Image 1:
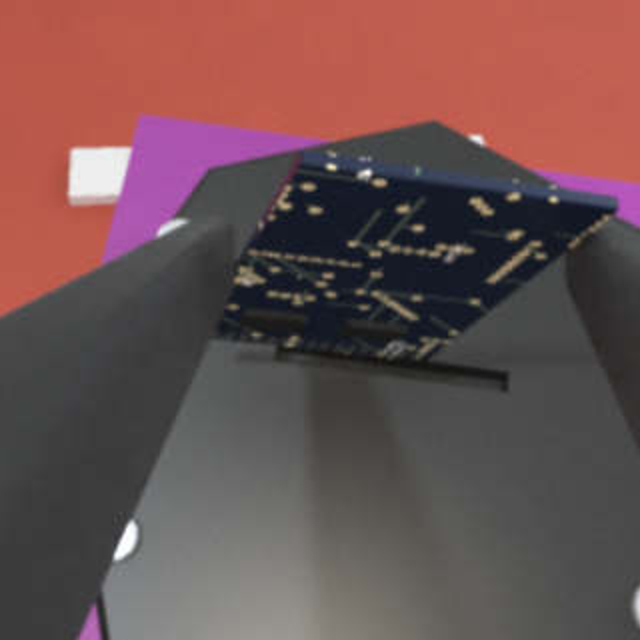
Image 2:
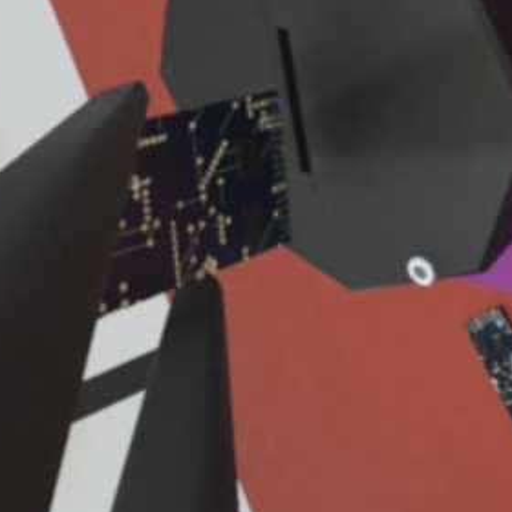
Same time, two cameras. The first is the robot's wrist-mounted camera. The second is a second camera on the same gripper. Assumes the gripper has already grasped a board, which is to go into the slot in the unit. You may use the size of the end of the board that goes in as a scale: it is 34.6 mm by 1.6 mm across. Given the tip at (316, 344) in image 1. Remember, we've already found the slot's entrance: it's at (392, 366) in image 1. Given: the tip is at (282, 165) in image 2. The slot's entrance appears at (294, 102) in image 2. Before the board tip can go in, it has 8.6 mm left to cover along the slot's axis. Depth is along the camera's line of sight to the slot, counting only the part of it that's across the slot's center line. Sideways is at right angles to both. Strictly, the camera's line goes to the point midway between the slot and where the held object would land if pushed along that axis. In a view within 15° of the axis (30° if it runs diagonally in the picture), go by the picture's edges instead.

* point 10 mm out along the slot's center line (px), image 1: (397, 347)
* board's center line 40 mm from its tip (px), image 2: (149, 207)
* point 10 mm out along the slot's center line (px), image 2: (267, 120)
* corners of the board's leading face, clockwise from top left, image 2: (272, 89), (278, 90), (292, 241), (286, 240)
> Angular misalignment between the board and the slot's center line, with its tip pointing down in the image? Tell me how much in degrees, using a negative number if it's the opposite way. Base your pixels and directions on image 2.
13
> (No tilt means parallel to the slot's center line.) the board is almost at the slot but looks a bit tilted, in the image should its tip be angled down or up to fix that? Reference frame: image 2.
its tip should be angled up.
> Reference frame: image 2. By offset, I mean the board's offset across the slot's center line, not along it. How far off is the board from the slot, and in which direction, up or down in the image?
10.3 mm down
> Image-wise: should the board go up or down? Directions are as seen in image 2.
Up
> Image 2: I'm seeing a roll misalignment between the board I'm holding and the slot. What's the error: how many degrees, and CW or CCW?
6° CCW
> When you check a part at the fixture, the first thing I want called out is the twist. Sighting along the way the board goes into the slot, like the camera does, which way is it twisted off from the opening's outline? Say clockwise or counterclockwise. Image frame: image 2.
counterclockwise
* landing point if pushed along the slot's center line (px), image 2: (304, 149)
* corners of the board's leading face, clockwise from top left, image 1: (199, 327), (426, 350), (426, 360), (198, 338)
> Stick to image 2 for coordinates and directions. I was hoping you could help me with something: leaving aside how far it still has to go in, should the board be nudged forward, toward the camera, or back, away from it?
forward
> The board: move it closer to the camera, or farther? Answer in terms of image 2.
Closer
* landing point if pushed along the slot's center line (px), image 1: (315, 360)
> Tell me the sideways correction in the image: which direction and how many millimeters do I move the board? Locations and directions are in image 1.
Right, 11.9 mm
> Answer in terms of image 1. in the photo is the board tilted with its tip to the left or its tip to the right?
left
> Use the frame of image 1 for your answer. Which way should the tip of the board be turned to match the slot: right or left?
Right
